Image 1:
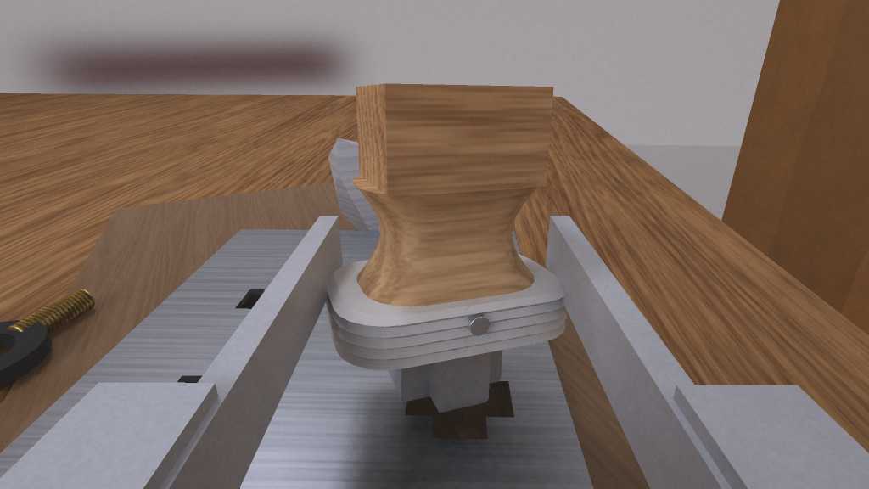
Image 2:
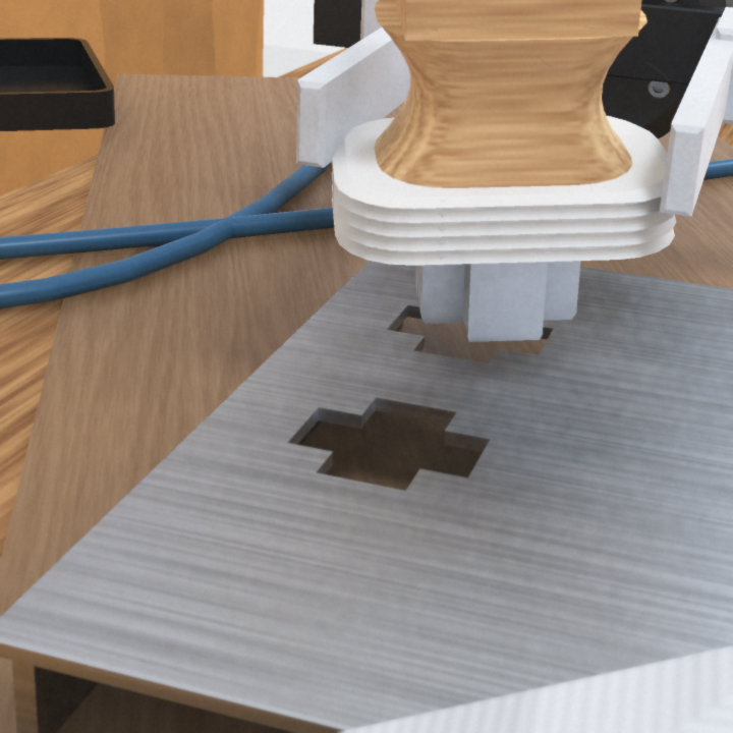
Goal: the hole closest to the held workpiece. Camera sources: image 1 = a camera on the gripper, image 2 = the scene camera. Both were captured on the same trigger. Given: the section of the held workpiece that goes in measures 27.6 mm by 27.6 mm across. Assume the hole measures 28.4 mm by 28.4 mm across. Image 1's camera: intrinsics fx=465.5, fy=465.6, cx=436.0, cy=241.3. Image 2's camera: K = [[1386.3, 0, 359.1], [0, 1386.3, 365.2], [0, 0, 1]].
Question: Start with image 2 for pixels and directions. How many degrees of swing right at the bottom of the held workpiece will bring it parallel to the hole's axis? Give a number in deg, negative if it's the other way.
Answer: -2.0
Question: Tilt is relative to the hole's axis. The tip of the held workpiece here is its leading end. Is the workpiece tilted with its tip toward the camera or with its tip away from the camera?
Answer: It's tilted 6.9° with its tip away from the camera.
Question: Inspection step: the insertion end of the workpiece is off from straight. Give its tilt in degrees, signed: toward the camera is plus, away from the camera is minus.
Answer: -6.9°
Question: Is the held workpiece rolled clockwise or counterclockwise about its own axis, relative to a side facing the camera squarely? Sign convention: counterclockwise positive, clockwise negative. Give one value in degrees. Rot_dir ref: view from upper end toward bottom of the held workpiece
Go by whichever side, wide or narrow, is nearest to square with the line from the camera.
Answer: 9.1
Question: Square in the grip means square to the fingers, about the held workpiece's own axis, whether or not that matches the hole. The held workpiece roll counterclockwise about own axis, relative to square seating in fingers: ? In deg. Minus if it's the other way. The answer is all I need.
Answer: 20.9
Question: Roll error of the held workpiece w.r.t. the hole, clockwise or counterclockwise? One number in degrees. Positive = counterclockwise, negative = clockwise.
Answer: 21.8
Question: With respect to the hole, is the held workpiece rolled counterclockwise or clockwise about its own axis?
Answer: Counterclockwise
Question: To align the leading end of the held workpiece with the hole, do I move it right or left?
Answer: Left
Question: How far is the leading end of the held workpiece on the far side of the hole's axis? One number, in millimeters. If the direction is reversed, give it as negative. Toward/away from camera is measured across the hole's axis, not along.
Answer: -1.7
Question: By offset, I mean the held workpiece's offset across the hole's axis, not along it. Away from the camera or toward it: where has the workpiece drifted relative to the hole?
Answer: Toward it
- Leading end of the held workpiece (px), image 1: (444, 378)
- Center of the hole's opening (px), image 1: (459, 397)
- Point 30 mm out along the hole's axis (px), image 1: (461, 303)
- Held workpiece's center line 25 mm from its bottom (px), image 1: (445, 293)
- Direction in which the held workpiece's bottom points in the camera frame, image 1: [-0.01, 0.96, 0.29]
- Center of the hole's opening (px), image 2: (470, 329)
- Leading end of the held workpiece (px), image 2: (493, 305)
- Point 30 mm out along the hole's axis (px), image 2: (483, 171)
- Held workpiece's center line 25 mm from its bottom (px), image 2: (500, 177)
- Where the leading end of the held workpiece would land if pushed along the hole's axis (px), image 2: (491, 334)
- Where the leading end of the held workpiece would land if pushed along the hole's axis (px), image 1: (443, 394)
